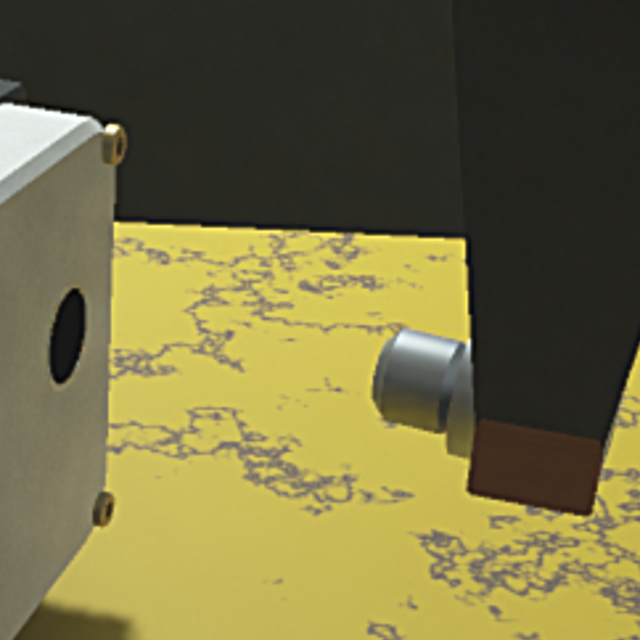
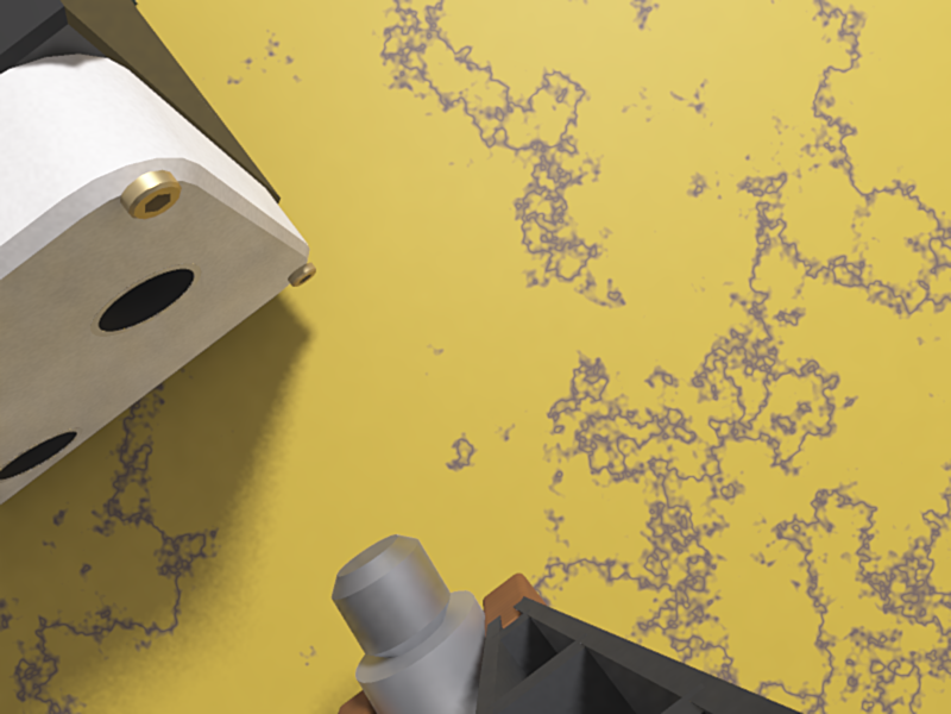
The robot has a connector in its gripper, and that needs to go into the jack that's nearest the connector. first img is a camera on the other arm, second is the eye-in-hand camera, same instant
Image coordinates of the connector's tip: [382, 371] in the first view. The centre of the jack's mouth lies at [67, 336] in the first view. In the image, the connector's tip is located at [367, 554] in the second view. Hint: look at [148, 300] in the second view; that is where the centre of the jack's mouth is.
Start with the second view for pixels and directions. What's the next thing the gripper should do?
Tilt the connector's rear end 6° right and 2° to the near side, pivoting on its leading end. Move the connector 3.1 mm left and 3.2 mm to the far side. Then guide it straight in.
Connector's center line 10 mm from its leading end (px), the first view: [441, 385]
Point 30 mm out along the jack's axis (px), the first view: [245, 369]
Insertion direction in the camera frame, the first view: [-0.98, -0.18, 0.11]
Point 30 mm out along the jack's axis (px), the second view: [265, 454]
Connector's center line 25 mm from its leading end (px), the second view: [452, 695]
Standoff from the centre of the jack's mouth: 51.7 mm
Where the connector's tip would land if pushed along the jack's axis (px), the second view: [161, 283]
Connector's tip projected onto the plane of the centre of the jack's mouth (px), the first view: [77, 315]
